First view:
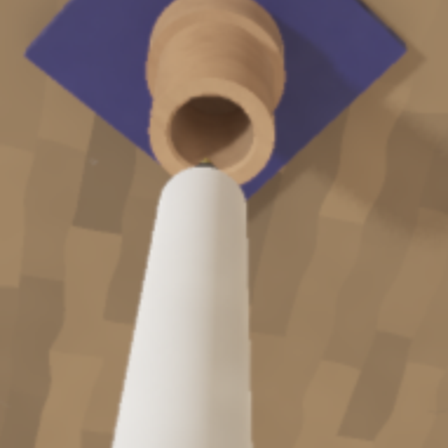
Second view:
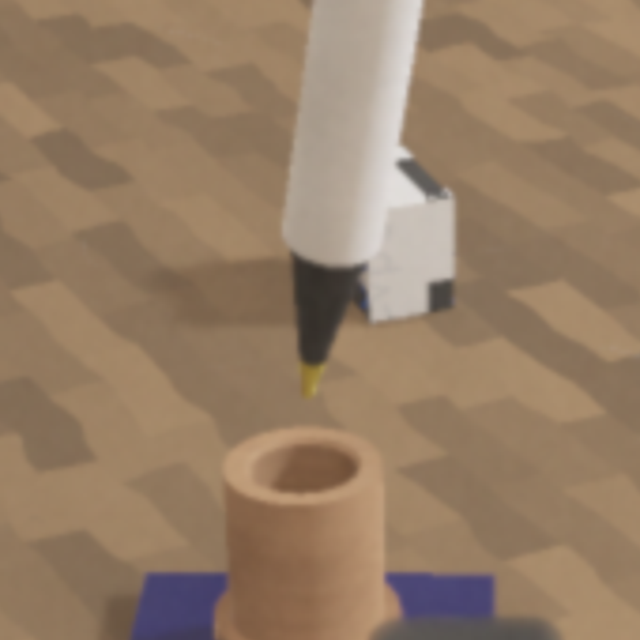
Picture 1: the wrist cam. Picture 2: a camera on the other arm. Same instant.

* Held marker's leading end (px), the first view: (206, 162)
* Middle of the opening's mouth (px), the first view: (212, 135)
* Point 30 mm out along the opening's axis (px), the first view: (205, 234)
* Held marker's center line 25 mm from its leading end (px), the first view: (203, 208)
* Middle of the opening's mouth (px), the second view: (303, 465)
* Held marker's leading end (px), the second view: (306, 396)
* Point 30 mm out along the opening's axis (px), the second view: (296, 250)
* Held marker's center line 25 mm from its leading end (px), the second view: (331, 236)
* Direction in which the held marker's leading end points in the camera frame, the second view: [-0.17, 0.79, 0.59]
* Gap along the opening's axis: 10 mm
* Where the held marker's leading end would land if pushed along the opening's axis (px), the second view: (308, 465)
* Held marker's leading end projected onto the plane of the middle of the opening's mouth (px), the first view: (208, 132)

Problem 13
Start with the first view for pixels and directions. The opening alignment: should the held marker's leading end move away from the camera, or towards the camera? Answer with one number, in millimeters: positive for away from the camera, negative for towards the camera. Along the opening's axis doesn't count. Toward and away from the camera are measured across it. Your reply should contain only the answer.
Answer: 1

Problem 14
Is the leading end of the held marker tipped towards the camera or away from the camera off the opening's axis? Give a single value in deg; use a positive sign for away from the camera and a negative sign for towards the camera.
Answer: 14.5

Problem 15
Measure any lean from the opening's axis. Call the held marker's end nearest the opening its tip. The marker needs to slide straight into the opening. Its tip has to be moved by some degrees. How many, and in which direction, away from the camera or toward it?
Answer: 14.5 degrees, toward the camera.
